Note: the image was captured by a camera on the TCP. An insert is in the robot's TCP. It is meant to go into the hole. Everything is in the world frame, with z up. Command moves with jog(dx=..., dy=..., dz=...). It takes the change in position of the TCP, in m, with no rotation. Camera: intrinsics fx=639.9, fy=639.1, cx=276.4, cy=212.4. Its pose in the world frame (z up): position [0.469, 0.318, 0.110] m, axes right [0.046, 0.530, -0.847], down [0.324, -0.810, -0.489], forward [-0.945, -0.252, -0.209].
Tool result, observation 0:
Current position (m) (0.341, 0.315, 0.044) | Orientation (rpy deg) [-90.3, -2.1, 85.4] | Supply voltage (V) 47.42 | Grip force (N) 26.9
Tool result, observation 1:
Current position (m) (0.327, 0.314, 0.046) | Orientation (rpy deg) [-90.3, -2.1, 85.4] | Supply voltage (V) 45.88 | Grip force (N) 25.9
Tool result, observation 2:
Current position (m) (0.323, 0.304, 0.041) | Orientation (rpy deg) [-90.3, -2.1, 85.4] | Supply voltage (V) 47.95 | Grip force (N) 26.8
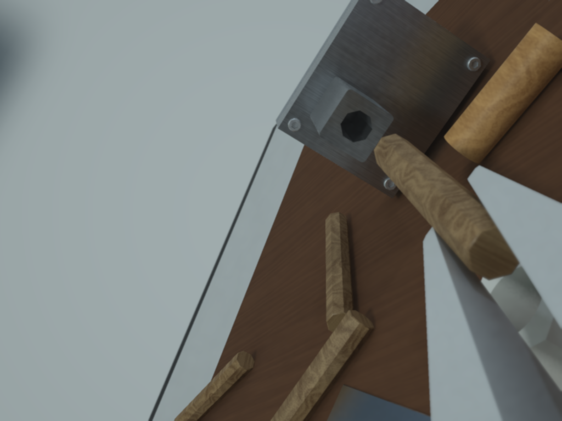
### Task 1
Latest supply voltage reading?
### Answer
47.95 V
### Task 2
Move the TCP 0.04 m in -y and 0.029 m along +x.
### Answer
jog(dx=0.029, dy=-0.040, dz=0.000)
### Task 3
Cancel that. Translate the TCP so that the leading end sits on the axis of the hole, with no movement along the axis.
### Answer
jog(dx=0.000, dy=-0.002, dz=0.005)
